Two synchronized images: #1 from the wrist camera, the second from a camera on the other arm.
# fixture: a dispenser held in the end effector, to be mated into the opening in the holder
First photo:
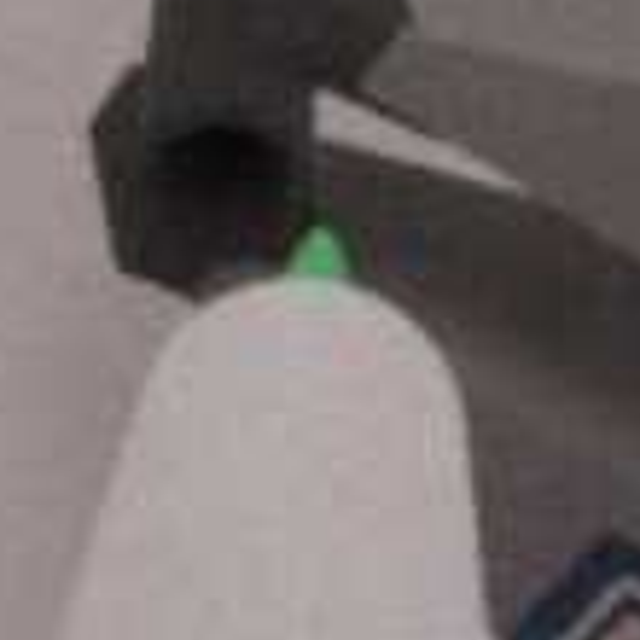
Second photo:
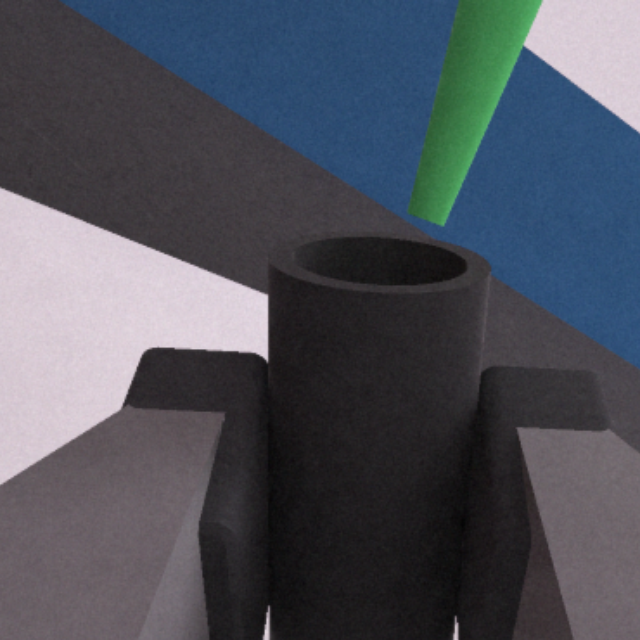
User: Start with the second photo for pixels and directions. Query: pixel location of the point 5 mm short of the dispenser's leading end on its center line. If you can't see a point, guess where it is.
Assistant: [455, 131]

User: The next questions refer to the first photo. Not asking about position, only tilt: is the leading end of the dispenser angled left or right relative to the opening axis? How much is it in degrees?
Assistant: right, 2°

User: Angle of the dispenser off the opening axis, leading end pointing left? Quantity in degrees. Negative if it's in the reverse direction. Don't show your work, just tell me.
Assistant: -2

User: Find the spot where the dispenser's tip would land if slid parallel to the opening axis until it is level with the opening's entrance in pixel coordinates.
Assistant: [320, 212]

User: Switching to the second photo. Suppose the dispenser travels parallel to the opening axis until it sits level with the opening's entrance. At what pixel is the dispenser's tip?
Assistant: [419, 296]

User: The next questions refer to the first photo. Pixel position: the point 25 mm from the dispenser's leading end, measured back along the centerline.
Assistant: [311, 324]

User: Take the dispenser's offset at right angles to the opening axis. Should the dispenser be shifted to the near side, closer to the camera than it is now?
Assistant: Yes

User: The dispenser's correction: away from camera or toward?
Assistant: Toward the camera.

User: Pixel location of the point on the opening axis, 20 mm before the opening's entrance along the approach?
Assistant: [212, 333]

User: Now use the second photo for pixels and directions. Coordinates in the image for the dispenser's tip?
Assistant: [425, 219]

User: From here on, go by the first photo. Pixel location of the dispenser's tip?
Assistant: [320, 243]

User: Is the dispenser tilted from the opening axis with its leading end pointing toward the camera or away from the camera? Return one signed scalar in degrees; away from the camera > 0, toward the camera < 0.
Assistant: 20

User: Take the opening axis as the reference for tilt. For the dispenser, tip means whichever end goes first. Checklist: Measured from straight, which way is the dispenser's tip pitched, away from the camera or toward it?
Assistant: The tip is pitched 20° away from the camera.

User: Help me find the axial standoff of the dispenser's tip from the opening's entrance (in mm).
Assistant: 4.5 mm

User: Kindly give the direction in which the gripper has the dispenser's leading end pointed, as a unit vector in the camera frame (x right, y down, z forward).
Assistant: [0.02, -0.19, 0.98]

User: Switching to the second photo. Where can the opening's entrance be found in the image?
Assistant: [380, 259]

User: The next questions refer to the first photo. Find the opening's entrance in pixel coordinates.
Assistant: [222, 187]

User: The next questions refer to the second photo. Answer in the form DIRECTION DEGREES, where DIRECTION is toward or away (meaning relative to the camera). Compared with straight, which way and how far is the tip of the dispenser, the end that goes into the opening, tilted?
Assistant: toward 13

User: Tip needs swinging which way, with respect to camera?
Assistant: Away from the camera.
